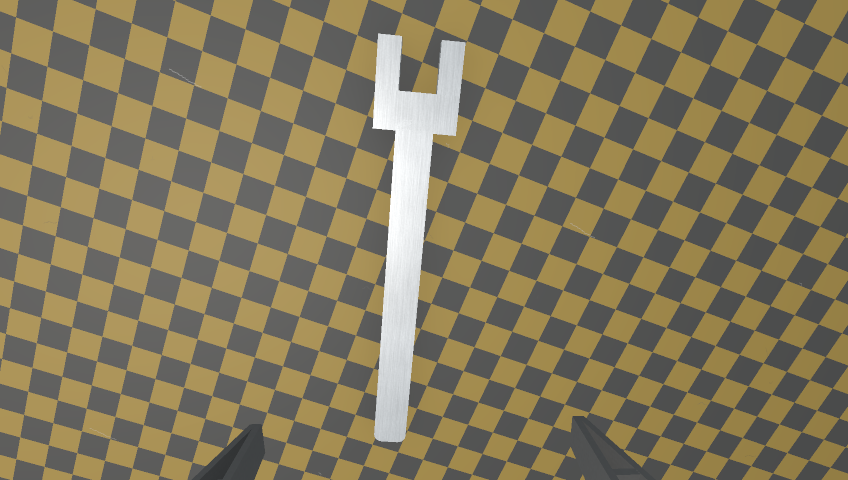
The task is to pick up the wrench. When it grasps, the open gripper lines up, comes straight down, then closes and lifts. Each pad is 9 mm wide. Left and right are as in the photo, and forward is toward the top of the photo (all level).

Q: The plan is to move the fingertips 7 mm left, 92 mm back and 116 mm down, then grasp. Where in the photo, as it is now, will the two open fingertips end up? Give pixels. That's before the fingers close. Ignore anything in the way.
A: (331, 433) and (476, 429)

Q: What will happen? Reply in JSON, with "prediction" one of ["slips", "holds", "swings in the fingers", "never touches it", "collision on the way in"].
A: {"prediction": "swings in the fingers"}

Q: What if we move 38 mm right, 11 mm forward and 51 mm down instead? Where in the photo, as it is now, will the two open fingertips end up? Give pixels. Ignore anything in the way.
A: (405, 317) and (625, 313)

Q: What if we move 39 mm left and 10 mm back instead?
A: (122, 472) and (427, 464)

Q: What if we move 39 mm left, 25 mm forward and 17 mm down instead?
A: (139, 327) and (426, 321)

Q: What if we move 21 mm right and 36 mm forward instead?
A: (332, 315) and (663, 308)
